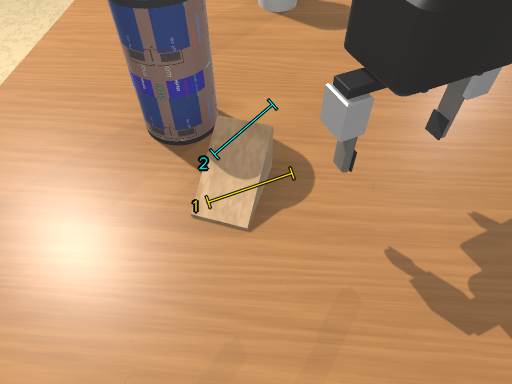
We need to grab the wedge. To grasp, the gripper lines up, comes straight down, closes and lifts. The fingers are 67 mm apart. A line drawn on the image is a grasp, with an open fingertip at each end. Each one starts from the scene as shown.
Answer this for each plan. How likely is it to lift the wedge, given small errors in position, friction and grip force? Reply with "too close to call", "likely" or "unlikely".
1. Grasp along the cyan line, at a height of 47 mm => unlikely
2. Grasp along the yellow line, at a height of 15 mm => unlikely
